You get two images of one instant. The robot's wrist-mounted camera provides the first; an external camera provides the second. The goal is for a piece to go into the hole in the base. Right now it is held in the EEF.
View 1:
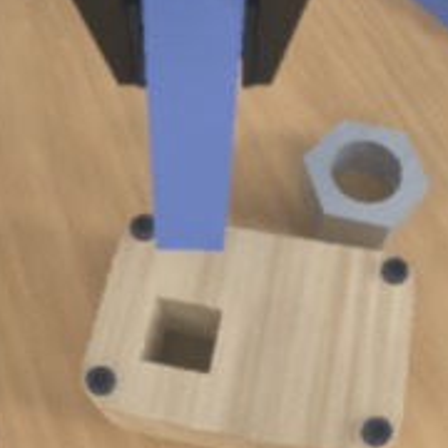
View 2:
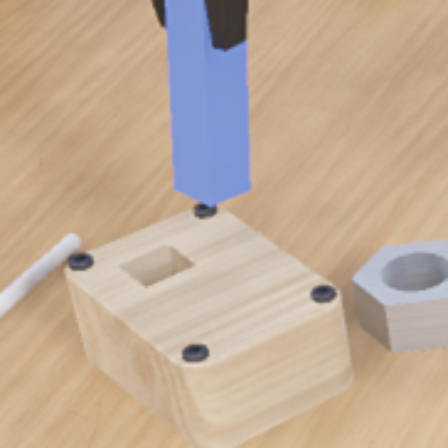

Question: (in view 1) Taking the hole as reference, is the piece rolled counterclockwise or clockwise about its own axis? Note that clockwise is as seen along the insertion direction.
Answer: counterclockwise
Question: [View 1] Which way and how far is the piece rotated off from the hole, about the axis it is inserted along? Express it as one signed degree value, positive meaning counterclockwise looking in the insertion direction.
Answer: +11°
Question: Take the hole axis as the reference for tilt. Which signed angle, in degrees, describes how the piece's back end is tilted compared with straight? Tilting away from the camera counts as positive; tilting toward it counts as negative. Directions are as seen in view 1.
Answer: +7°
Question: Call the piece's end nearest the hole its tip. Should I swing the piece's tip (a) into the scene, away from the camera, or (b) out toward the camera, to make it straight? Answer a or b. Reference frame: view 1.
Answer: a
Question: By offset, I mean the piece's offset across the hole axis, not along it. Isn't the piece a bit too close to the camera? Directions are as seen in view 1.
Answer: No
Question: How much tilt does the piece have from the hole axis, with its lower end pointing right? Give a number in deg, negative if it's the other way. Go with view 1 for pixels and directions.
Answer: -4
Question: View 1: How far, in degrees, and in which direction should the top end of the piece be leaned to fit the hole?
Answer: 4° to the left
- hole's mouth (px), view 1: [181, 334]
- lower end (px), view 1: [190, 222]
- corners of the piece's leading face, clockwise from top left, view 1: [159, 194], [223, 196], [223, 251], [155, 249]
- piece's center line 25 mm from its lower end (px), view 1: [191, 150]
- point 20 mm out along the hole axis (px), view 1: [176, 304]
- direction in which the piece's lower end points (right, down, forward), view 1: [-0.04, 0.67, 0.74]
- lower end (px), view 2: [212, 189]
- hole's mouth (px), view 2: [157, 264]
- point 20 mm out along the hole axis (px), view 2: [143, 204]
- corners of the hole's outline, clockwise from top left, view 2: [117, 264], [168, 242], [197, 264], [145, 287]
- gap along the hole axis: 14 mm
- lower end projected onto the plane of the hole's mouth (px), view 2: [221, 232]
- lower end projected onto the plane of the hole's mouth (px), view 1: [193, 249]
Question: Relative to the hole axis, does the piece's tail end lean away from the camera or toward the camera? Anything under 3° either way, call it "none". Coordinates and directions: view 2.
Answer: none
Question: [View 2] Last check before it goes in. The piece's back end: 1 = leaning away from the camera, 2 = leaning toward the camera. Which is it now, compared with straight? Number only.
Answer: 1
